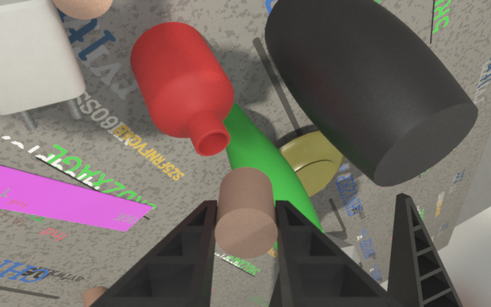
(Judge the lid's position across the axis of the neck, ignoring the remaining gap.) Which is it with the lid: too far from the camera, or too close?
Too far from the camera, 1 mm.
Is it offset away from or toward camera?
Away
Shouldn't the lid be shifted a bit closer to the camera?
Yes
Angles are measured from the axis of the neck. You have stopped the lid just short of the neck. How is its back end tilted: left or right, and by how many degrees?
Left, 15°
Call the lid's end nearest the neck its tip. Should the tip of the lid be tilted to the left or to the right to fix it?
The tip should be tilted to the left.
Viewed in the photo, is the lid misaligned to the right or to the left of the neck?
Right
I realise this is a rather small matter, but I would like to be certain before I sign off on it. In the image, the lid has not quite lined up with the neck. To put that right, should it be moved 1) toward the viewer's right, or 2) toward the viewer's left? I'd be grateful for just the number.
2
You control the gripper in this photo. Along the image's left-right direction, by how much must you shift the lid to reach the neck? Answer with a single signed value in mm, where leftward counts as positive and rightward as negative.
+3 mm
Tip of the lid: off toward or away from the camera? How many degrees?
Away, 32°
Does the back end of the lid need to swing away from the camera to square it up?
Yes
